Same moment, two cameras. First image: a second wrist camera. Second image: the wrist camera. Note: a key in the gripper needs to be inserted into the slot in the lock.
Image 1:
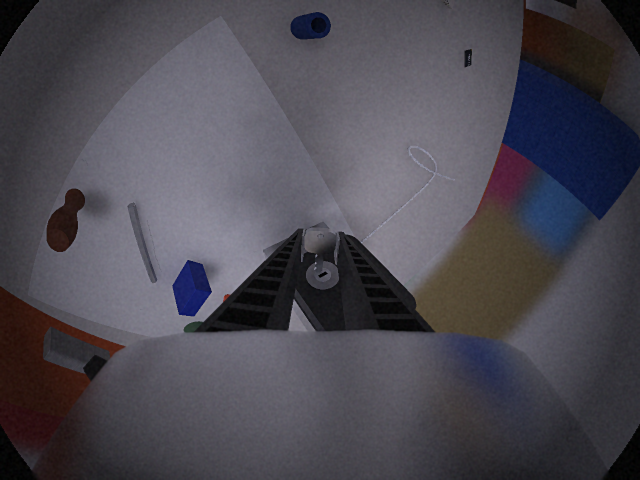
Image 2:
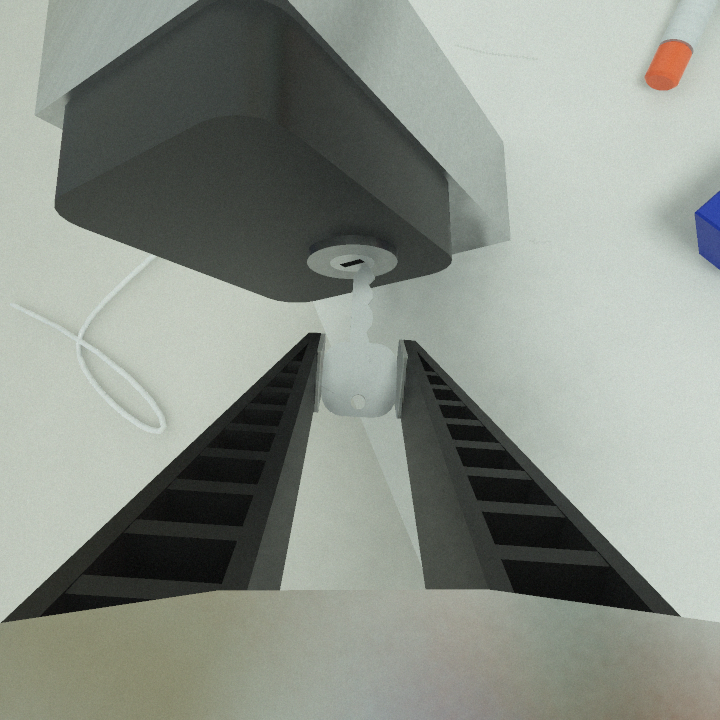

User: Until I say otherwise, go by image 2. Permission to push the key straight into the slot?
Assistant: Not yet. Swing the key's back end 4° right and 4° to the near side, pivoting on its tip. Roll it 36° counterclockwise, as seen from its back end. Shift the key 3.5 mm left and 2.7 mm to the near side. Then push it straight in.
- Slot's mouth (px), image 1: (322, 274)
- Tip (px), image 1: (318, 271)
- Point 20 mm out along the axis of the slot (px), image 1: (322, 258)
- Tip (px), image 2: (365, 267)
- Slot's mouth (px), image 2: (352, 263)
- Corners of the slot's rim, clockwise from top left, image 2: (339, 264), (359, 258), (365, 261), (345, 267)
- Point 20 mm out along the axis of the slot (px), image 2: (353, 333)
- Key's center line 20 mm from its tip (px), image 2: (361, 338)
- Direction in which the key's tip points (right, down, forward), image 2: [0.05, -0.99, 0.14]
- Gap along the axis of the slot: 0.3 mm
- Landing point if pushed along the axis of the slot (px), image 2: (365, 266)
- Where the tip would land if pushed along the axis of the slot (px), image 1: (318, 271)

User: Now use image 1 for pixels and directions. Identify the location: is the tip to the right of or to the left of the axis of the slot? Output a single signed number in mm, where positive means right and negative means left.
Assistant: -3.5

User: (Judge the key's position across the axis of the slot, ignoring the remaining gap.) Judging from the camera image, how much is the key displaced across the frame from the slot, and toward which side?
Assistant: 3.5 mm toward the left
